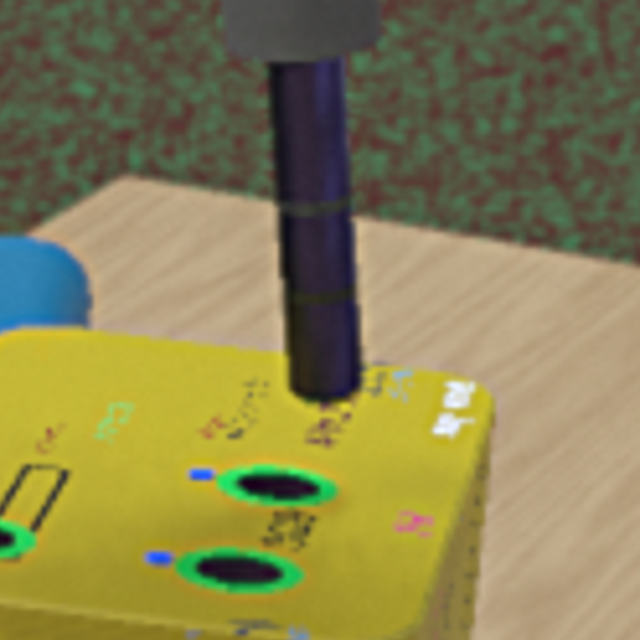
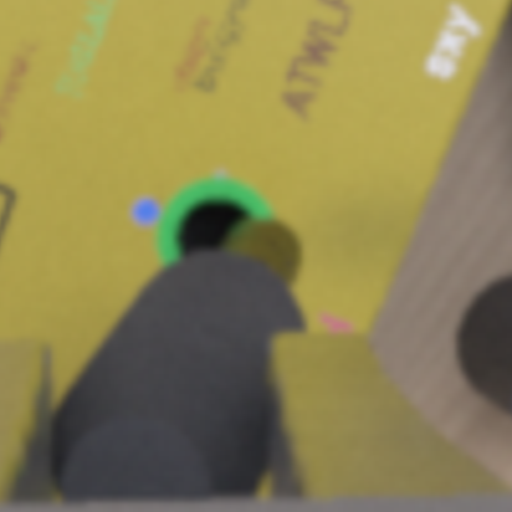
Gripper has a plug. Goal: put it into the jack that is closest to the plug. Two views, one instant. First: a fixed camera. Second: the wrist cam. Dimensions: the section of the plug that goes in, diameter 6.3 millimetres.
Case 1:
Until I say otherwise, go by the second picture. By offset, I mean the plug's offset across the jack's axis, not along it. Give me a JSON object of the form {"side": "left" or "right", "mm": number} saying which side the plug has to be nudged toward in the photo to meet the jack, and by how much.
{"side": "left", "mm": 3.6}
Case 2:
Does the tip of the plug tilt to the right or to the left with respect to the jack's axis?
Right
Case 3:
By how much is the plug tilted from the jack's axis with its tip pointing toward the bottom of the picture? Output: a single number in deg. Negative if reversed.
1
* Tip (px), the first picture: (326, 397)
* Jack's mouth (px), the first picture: (277, 486)
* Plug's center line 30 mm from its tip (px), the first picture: (303, 40)
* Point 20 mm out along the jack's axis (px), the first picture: (297, 252)
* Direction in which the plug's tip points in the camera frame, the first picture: [0.09, 0.92, 0.38]
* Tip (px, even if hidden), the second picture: (264, 253)
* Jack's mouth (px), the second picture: (217, 238)
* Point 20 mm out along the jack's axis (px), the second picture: (223, 293)
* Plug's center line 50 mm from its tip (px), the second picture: (174, 421)
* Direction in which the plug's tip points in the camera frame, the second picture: [0.13, -0.30, 0.94]
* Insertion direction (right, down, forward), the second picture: [-0.02, -0.32, 0.95]
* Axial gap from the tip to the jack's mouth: 7.6 mm
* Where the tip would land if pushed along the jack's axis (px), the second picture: (260, 233)
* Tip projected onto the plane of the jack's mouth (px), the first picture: (318, 485)
